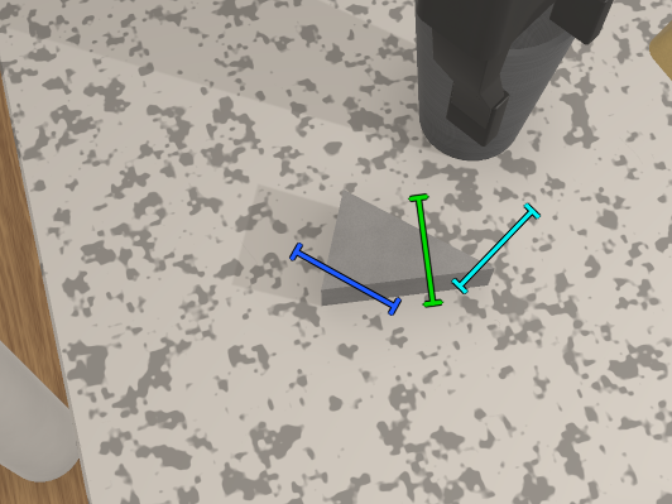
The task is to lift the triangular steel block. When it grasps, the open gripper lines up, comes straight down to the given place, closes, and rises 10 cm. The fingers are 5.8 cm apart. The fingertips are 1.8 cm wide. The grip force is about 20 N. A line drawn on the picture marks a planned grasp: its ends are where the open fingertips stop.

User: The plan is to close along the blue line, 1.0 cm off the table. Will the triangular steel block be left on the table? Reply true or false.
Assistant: true
